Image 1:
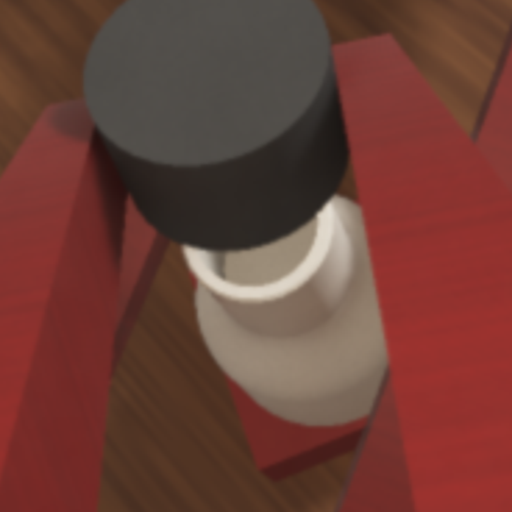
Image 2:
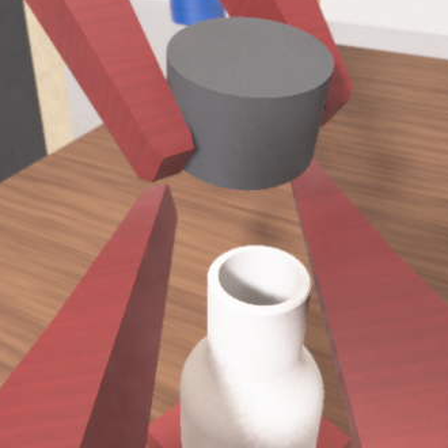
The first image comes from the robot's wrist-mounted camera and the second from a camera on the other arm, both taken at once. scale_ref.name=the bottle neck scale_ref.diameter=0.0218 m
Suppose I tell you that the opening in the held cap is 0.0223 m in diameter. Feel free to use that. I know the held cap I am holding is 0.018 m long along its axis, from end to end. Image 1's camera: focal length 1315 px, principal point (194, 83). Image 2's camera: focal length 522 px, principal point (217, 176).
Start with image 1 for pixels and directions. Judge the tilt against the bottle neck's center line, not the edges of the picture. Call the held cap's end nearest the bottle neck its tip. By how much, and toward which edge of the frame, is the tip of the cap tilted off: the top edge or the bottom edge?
11° toward the bottom edge
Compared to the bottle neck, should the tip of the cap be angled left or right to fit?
Right.
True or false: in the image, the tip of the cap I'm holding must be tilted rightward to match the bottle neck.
True
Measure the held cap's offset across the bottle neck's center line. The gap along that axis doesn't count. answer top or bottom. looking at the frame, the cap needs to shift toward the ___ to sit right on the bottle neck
top
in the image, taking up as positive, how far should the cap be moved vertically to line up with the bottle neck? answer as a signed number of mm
+2 mm
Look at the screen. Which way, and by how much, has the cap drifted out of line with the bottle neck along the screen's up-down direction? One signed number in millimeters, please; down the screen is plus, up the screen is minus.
+2 mm
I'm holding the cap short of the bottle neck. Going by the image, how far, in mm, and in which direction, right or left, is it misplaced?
5 mm, right
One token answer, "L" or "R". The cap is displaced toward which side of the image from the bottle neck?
R
